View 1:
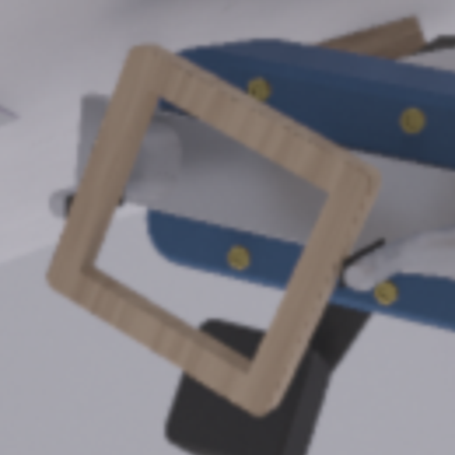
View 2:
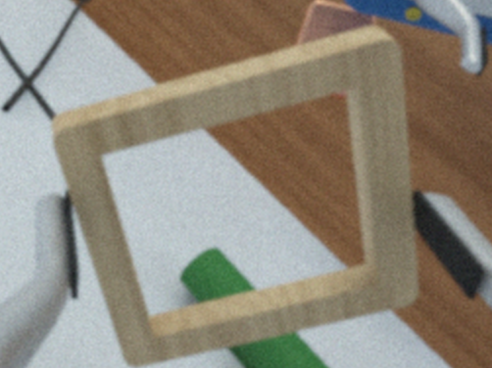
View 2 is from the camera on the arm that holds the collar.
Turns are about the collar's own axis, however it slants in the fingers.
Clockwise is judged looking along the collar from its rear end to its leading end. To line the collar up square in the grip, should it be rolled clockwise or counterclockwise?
clockwise

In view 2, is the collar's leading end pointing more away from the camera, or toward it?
away
